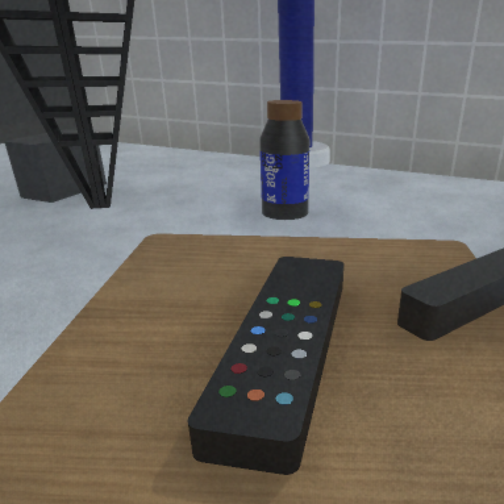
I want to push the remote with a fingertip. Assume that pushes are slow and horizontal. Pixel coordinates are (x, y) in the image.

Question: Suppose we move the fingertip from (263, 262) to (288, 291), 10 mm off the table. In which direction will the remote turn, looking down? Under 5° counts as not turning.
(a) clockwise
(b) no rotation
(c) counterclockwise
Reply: a
